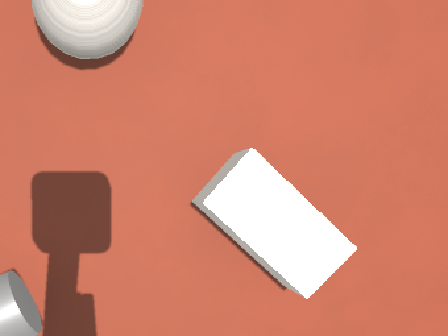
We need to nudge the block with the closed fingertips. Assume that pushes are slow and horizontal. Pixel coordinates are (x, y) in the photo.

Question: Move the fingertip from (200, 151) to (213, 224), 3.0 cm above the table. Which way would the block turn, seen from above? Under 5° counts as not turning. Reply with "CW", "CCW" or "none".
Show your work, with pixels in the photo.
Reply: In the photo, it goes mostly down.
The center of mass is at (269, 223). Projected to the push's height, it's at (275, 224).
The push's line passes left of the center of mass.
Pushing down, left of the center of mass, turns it counterclockwise.
Answer: CCW
